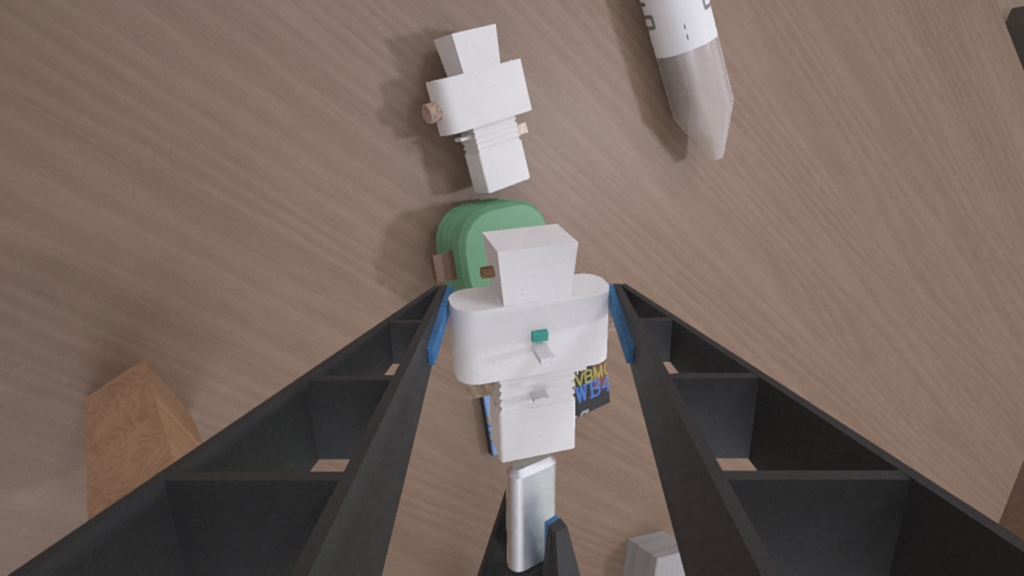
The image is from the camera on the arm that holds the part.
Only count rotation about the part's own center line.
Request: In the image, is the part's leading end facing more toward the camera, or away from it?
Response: away
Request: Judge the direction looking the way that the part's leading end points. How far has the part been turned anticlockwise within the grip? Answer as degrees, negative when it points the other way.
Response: 17
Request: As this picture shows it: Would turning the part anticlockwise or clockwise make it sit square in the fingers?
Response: clockwise
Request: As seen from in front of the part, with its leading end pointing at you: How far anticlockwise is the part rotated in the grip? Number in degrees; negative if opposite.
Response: -17
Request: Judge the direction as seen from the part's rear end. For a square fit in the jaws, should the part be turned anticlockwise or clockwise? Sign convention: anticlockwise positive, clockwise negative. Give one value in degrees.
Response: -17
